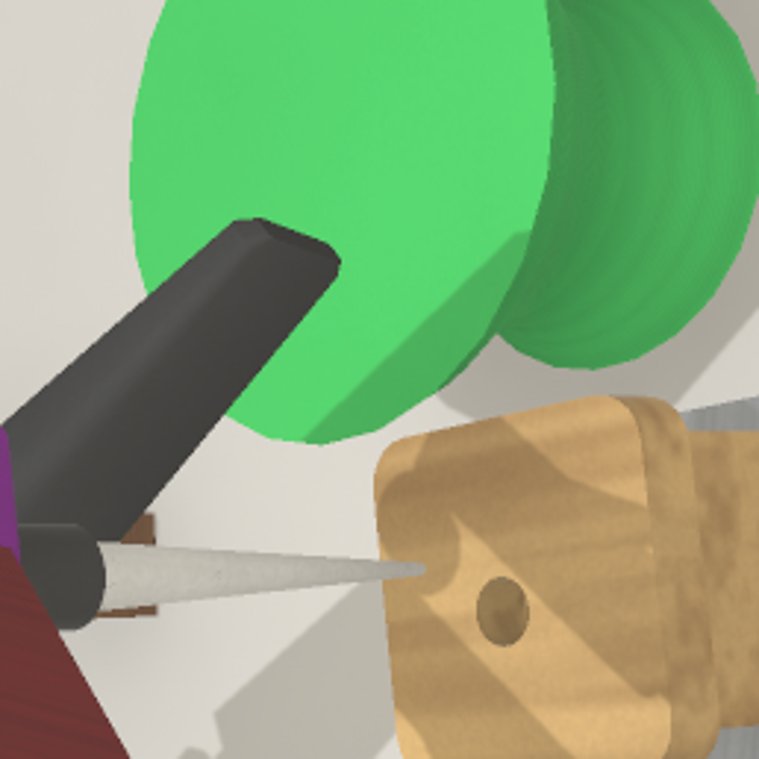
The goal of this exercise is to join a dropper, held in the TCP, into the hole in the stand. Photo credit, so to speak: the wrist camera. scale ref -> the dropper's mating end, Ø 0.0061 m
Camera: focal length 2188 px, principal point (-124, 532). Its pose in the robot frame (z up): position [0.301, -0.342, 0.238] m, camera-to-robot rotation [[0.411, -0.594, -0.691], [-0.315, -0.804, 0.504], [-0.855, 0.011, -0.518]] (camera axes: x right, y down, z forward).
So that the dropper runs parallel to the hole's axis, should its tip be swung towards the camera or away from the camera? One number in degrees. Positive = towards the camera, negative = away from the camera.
6
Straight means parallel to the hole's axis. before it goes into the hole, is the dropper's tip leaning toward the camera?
no
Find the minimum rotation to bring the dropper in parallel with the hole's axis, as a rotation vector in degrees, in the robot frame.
[-3, -5, 0]
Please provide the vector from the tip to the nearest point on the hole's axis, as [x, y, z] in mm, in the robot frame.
[4.3, -8.1, 0.0]
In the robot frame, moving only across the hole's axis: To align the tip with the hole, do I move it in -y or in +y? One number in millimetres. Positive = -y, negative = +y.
8.1
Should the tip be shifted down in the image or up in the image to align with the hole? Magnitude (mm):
4.3 mm down
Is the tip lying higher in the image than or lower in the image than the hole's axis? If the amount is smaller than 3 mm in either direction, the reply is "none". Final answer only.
higher
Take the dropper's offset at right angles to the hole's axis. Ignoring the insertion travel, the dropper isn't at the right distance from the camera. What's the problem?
It's too far from the camera.
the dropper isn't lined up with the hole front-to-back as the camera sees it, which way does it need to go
forward, toward the camera
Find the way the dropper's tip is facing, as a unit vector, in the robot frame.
[-0.09, 0.06, -0.99]
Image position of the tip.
(420, 569)
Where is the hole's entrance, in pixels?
(502, 611)
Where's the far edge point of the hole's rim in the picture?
(476, 612)
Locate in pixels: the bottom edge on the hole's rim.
(503, 646)
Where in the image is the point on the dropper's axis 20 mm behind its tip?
(279, 572)
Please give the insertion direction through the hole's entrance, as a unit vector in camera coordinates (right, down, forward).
[0.86, -0.01, 0.52]
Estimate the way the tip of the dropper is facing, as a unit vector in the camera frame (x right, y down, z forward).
[0.79, 0.00, 0.61]
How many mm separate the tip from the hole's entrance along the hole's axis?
2.2 mm
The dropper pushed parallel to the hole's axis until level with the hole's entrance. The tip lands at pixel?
(437, 568)
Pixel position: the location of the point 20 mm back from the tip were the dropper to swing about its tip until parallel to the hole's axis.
(263, 573)
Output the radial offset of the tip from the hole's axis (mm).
9.2
